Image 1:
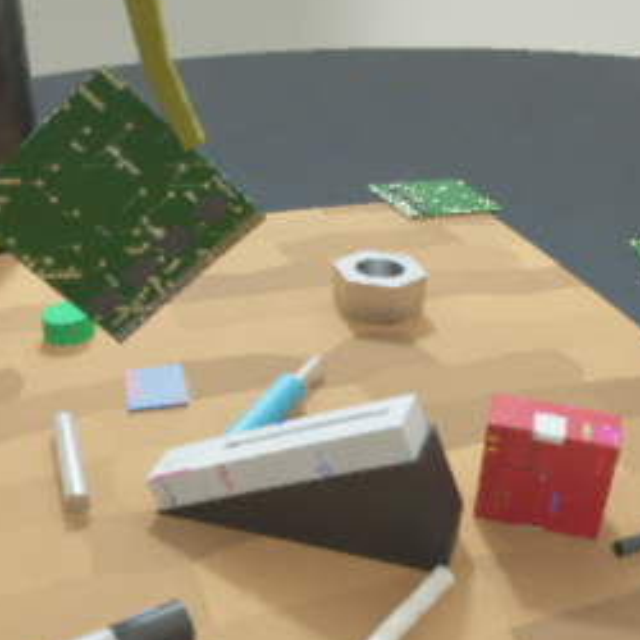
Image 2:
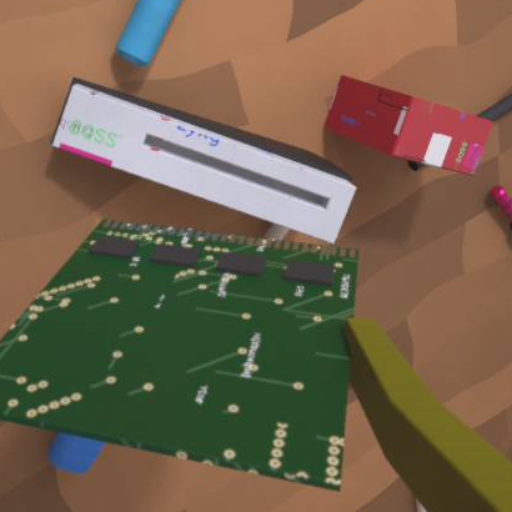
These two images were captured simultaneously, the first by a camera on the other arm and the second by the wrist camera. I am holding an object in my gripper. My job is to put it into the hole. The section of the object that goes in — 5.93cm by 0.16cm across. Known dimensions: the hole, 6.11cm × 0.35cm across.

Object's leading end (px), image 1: [191, 281]
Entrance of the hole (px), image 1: [300, 429]
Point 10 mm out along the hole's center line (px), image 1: [288, 402]
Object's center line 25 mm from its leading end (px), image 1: [130, 227]
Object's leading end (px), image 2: [224, 236]
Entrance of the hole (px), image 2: [237, 172]
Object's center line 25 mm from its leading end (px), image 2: [197, 295]
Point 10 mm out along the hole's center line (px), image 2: [241, 179]
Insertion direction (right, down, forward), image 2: [-0.04, -0.14, 0.99]
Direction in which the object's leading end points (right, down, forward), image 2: [0.28, -0.33, 0.90]
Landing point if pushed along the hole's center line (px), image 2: [204, 182]
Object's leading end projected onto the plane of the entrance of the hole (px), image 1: [271, 444]
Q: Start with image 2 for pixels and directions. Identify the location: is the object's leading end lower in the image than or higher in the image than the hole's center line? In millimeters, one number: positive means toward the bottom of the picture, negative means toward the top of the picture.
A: 3.1
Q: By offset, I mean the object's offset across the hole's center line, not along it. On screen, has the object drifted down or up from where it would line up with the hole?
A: Down
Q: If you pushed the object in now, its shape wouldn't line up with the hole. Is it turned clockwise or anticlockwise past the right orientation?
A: It's turned anticlockwise past it.
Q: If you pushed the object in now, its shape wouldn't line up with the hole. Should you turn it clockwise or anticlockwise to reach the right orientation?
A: Turn it clockwise.
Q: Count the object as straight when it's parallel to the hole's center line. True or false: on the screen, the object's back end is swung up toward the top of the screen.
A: False
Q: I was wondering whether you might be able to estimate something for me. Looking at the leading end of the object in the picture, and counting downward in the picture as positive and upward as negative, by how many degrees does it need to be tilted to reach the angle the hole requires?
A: +11°
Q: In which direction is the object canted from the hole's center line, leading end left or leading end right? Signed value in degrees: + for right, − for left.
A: 18
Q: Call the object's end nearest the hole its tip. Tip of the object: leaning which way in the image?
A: Right
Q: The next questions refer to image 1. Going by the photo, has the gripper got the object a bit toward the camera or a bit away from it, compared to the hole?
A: A bit toward the camera, 1.1 mm.
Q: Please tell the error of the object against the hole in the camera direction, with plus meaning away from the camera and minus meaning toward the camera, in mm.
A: -1.1 mm
